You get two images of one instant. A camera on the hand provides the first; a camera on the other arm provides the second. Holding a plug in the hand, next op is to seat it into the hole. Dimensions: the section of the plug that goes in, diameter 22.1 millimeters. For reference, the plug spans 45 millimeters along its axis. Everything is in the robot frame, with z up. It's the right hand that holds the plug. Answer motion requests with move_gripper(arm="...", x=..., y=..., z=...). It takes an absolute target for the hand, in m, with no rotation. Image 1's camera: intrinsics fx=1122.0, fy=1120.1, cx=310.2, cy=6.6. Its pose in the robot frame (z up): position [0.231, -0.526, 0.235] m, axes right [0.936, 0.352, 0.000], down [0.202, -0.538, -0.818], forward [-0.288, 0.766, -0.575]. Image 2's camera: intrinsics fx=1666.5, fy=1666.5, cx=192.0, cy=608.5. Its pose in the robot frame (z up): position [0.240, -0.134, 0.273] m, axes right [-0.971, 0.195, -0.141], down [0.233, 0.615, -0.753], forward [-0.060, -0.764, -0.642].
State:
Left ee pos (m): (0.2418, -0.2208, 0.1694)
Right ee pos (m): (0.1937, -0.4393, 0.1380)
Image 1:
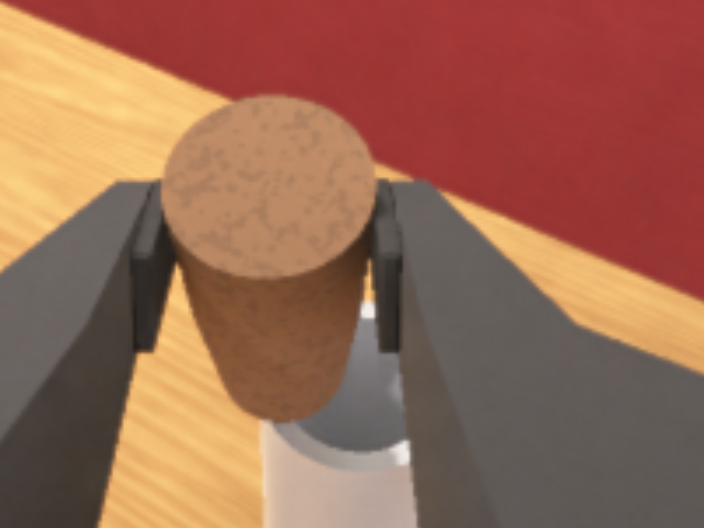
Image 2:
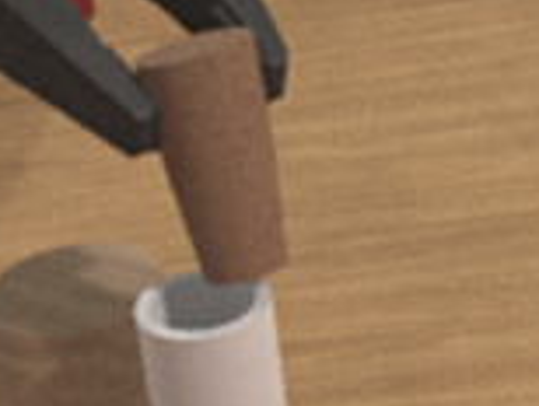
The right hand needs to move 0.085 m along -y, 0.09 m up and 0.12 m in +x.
move_gripper(arm="right", x=0.3137, y=-0.5243, z=0.2280)
